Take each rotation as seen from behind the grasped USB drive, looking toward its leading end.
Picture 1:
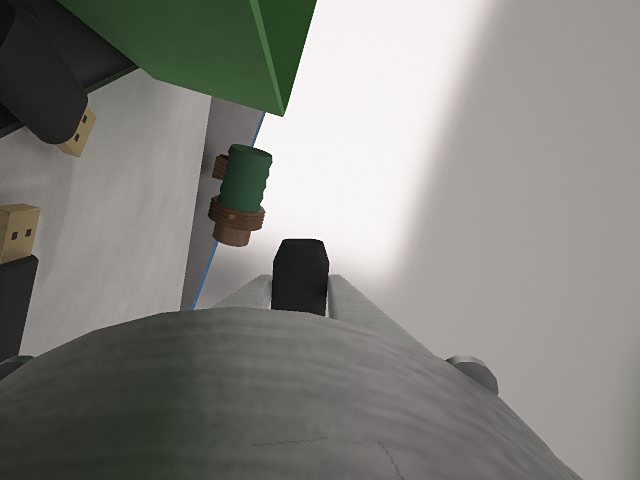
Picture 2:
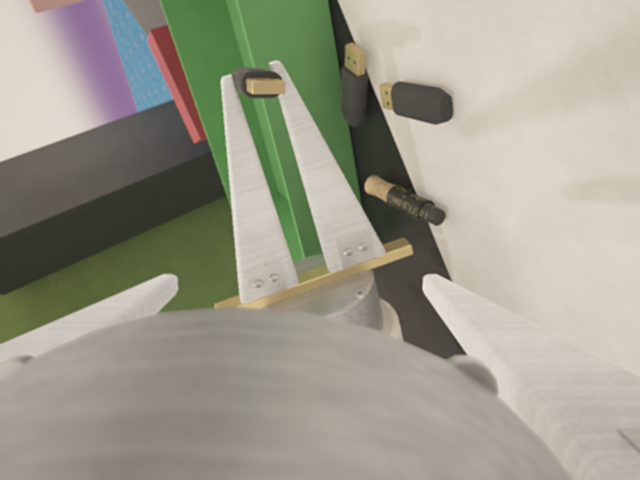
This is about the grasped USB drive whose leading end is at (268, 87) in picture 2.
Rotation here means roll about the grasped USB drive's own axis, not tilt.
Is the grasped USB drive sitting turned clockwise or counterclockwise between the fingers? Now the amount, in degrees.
17 deg counterclockwise
